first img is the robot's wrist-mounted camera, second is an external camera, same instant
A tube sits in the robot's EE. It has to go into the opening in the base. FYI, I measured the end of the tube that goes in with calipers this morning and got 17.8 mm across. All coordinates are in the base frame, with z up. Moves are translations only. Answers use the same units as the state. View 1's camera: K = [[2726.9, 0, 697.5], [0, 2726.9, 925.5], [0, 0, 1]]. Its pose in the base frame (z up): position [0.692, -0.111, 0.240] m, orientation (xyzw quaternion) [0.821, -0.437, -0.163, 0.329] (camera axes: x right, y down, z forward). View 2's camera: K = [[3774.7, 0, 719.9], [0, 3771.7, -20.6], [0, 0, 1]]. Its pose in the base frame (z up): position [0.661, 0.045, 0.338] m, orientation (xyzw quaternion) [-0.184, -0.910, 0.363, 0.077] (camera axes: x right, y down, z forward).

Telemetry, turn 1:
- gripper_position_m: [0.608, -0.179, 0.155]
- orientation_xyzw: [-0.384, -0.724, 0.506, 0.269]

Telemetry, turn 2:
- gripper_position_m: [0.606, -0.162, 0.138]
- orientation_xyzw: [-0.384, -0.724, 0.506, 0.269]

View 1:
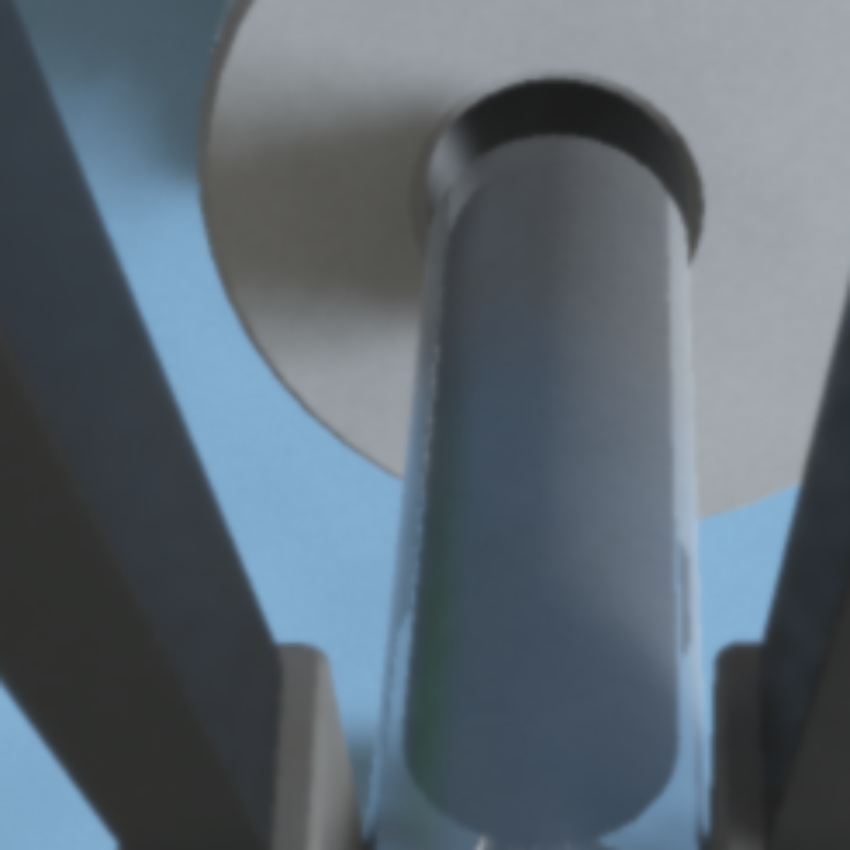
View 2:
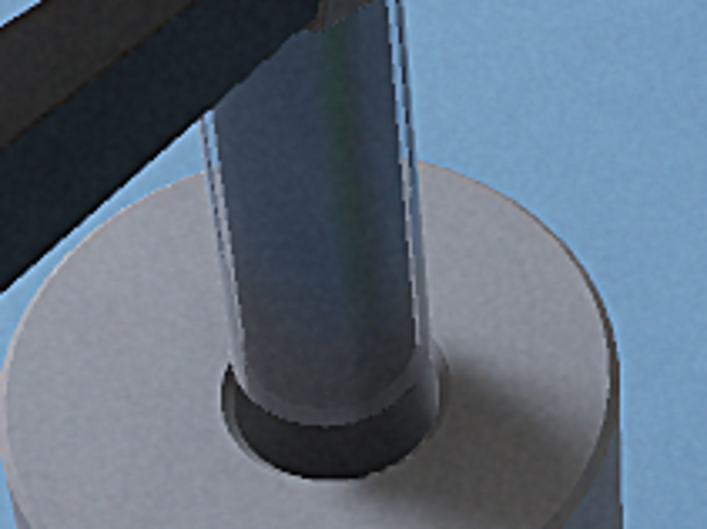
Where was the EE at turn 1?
[0.608, -0.179, 0.155]
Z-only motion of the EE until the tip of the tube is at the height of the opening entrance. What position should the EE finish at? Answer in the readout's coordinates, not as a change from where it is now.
[0.606, -0.162, 0.133]
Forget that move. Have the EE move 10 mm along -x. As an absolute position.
[0.596, -0.162, 0.138]
